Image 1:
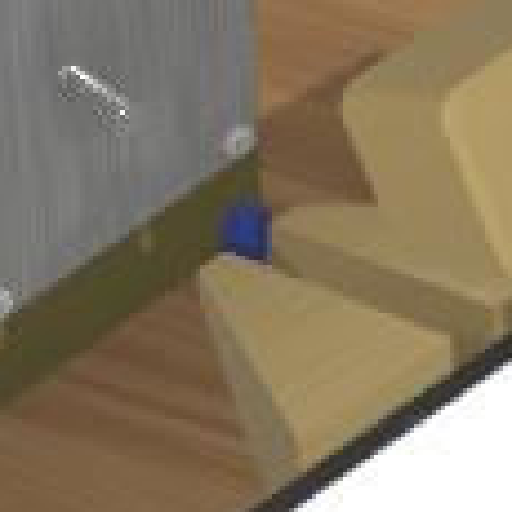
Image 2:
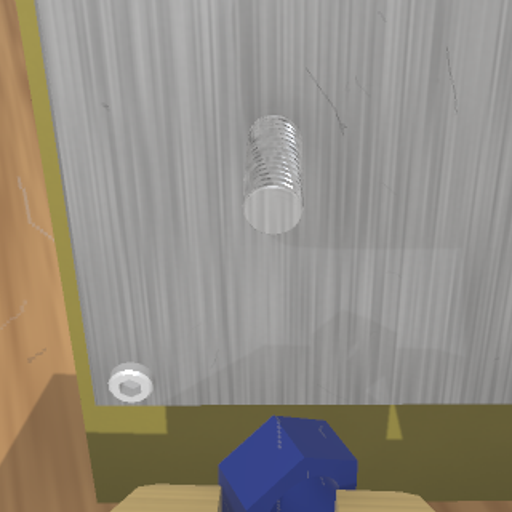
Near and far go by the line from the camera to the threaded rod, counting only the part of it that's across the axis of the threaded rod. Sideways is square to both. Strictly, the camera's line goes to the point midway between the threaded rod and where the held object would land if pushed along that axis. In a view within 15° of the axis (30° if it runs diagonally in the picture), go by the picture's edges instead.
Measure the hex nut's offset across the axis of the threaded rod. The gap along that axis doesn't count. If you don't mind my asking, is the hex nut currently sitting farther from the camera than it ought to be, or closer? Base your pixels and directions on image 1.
farther
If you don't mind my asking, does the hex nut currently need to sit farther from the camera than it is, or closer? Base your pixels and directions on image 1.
closer
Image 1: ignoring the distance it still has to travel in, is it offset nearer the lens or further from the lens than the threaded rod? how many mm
further from the lens, 8.1 mm
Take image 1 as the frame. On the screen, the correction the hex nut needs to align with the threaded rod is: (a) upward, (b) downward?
(a) upward
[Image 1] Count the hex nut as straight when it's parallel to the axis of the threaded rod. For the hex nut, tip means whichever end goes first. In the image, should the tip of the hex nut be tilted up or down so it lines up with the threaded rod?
up
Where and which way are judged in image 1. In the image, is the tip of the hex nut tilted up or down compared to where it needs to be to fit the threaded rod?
down
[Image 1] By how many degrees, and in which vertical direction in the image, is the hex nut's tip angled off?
26° down
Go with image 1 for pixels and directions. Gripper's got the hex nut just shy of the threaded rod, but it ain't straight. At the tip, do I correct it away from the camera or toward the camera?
Away
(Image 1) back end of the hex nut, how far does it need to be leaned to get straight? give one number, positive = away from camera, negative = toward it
-14°
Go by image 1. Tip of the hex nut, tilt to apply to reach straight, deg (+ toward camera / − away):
-14°
